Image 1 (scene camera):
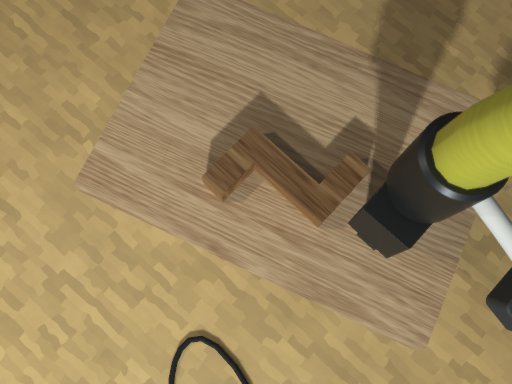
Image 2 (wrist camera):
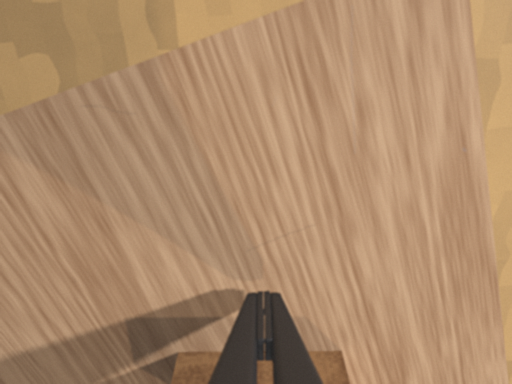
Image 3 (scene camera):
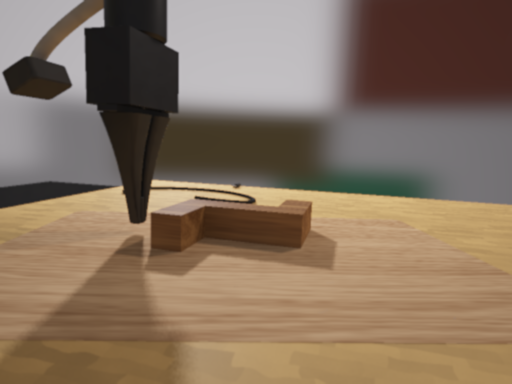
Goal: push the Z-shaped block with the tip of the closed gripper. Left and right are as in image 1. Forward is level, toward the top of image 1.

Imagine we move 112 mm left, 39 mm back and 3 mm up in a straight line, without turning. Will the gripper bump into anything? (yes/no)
no
